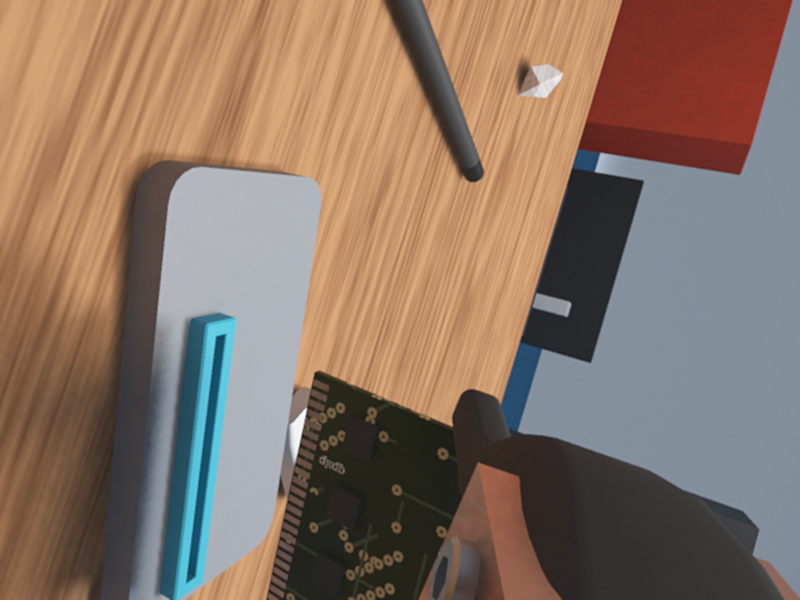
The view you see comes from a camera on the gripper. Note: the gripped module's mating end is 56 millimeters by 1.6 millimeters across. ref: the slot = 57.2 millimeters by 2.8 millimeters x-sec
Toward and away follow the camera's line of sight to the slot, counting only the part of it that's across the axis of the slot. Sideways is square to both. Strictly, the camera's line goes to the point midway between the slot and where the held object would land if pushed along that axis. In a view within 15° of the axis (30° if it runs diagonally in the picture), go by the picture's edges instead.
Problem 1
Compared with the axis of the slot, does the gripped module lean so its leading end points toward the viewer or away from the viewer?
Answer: away
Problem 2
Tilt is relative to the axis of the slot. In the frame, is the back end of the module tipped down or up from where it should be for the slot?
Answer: down
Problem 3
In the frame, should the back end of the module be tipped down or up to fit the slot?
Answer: up
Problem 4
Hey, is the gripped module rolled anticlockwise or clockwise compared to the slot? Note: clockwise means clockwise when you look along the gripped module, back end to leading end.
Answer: clockwise
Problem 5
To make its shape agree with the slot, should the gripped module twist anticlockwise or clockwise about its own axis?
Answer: anticlockwise
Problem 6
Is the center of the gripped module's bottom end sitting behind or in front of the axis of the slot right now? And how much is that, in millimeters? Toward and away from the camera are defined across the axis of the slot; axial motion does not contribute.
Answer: in front, 0.2 mm
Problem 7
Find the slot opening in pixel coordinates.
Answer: (205, 463)
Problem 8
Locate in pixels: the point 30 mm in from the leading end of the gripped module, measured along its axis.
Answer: (419, 577)
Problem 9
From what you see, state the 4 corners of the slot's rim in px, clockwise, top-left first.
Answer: (216, 336), (226, 334), (195, 577), (186, 584)
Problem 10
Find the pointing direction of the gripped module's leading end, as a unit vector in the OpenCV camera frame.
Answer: [-0.85, -0.28, 0.44]
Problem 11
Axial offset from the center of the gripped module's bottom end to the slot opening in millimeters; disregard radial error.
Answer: 21.7 mm
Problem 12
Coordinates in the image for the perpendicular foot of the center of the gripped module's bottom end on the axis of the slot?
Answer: (288, 503)
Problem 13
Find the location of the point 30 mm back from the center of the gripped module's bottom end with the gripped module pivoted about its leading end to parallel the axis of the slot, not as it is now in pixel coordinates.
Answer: (424, 568)
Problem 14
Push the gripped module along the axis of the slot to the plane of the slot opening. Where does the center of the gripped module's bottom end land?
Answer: (204, 464)
